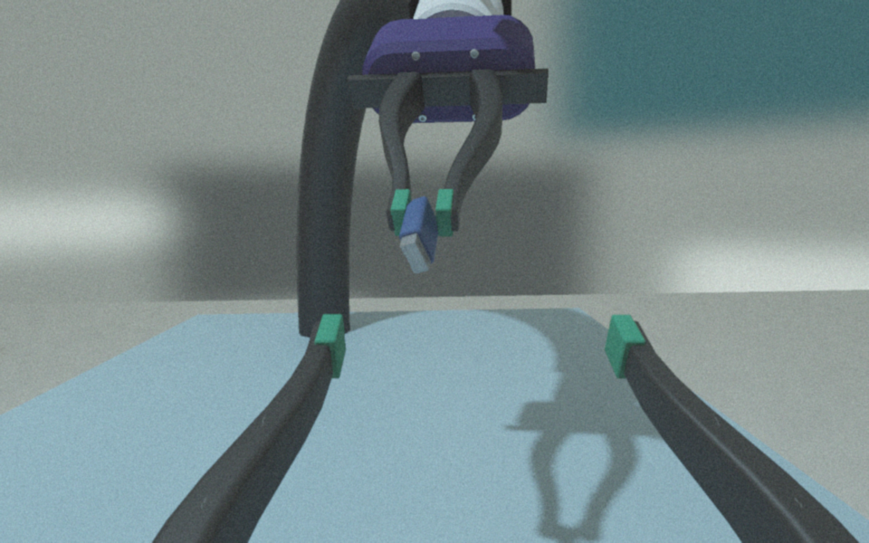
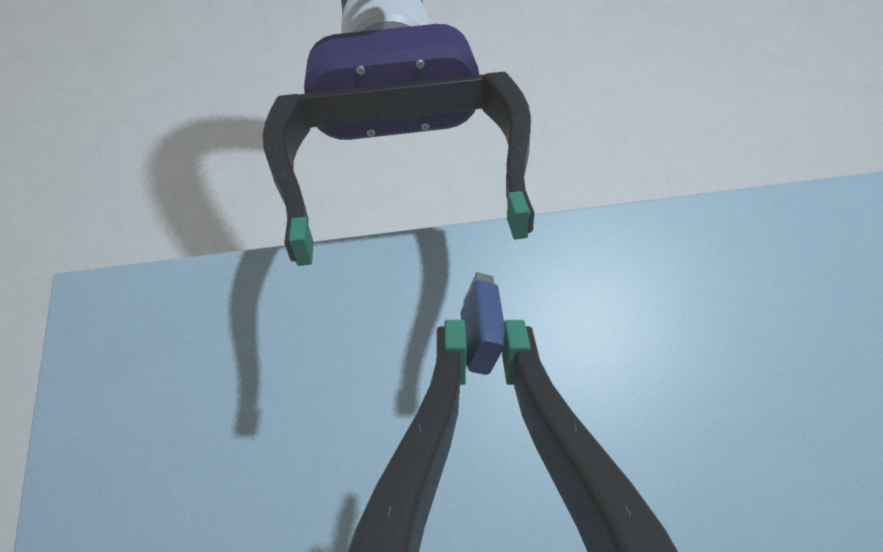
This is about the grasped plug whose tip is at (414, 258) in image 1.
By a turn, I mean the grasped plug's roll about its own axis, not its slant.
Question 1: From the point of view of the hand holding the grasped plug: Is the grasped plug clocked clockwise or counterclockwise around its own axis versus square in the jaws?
Clockwise
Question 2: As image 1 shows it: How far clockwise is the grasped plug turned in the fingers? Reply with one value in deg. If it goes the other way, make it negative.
-18
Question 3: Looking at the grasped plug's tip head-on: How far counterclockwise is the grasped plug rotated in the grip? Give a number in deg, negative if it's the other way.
18
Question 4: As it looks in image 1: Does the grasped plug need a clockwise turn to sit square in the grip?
Yes
